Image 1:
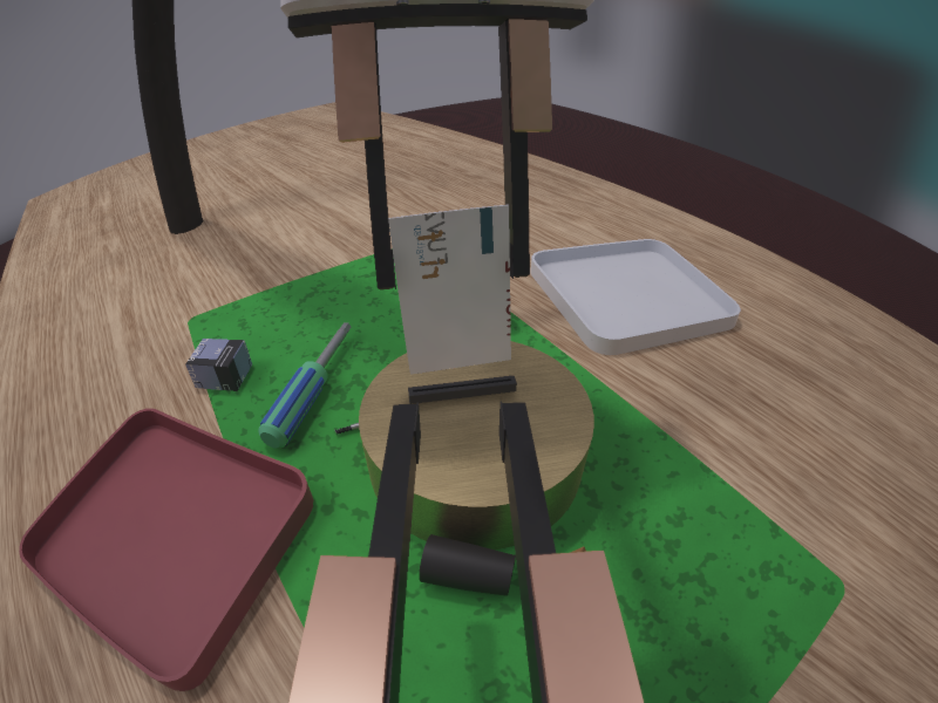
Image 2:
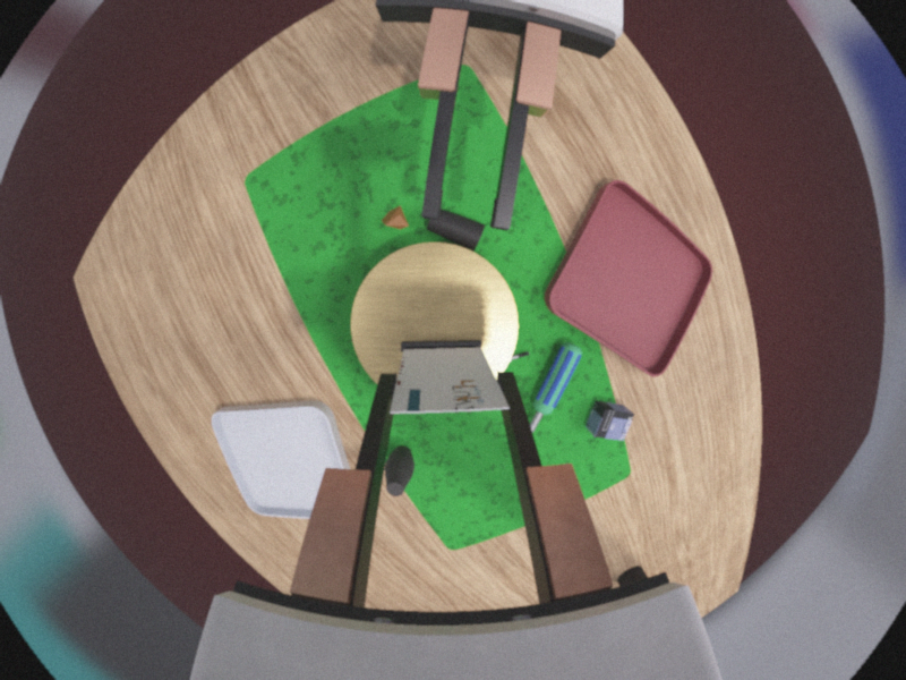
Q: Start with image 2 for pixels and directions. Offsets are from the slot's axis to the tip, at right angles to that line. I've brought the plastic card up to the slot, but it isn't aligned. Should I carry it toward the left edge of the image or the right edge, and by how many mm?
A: The left edge, 1.2 mm
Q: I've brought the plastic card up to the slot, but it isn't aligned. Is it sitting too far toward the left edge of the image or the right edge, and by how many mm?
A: The right edge, 1.2 mm
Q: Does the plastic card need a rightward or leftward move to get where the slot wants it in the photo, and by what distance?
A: Leftward, 1.2 mm
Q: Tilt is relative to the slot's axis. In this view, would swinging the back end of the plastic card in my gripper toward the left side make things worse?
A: No
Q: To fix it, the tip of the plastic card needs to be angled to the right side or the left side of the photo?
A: It needs to be angled to the right side.
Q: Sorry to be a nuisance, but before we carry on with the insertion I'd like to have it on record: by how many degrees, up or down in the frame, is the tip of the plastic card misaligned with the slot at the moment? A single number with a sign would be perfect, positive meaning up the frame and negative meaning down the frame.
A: +4°
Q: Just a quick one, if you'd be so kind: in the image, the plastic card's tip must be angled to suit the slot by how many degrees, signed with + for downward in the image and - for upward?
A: +4°
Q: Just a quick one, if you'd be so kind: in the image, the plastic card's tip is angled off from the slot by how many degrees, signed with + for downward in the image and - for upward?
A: -4°
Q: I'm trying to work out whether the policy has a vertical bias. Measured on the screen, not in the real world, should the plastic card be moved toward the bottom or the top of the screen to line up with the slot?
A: Bottom
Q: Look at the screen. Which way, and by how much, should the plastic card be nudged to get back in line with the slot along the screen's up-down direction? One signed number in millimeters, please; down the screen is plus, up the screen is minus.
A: +2.7 mm
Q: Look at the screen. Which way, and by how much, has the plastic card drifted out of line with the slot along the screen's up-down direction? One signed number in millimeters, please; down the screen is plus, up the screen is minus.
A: -2.7 mm
